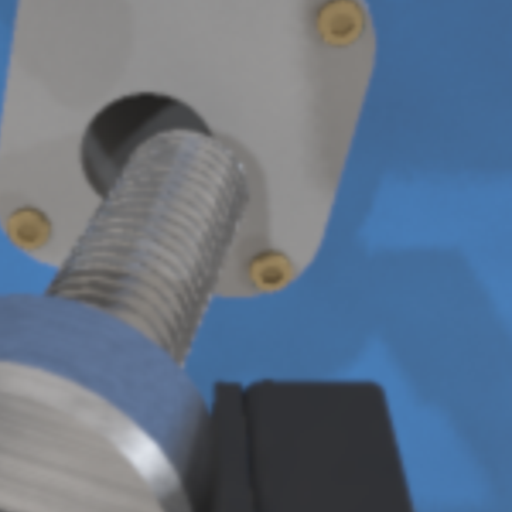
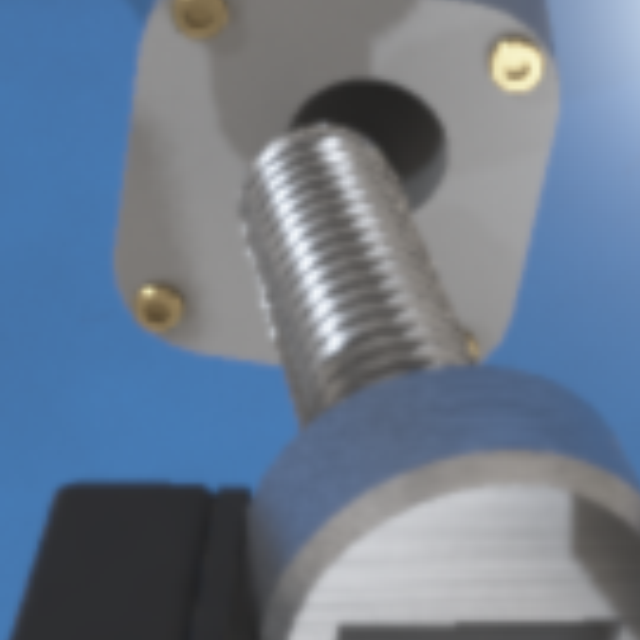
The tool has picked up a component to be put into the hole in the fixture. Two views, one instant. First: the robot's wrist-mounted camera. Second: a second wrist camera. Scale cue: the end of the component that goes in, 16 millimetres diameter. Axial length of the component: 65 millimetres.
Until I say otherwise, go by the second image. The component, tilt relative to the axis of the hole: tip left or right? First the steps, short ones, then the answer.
Tip at (315, 192)
50 mm back along its center line: (429, 506)
If it were straight, that would be at (277, 505)
The difference has a component of 151.4 px right
At about 13.15 px/mm, that's 151.4 / 13.15 = 11.5 mm
Its rear end leans asin(11.5 / 50) = 13° that way, so its tip points left
=> Left
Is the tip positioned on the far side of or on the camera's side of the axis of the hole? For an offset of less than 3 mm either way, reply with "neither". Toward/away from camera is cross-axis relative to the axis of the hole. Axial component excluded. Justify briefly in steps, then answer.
The second image: tip at (315, 192), hole at (366, 152)
The first image: tip at (186, 187), hole at (148, 155)
Let g be the gap along the axis, d the offset away from the second image's camera, and s the offset to the right in the second image
s ≈ -4.8 mm
In the second image it looks 4.3 mm out along the axis: 0.45 g + 0.89 d + 0.02 s = 4.3
In the first image it looks 3.7 mm out along the axis: 0.44 g - 0.9 d - 0.07 s = 3.7
Solving: g = 8.7 mm, d = 0.5 mm
=> neither
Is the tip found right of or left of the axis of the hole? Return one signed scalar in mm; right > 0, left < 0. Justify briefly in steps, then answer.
Tip at (315, 192), hole at (366, 152)
Gap along the axis ≈ 8.6 mm
Pushed straight in, it lands at (319, 153)
Its miss has a component of 46.3 px left
Scale that way ≈ 9.6 px/mm
Offset = 46.3 / 9.6 = 4.8 mm
=> -4.8
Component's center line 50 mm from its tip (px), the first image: (63, 422)
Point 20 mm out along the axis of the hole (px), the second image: (359, 249)
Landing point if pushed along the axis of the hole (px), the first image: (186, 156)
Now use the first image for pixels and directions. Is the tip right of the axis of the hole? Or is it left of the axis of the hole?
Right
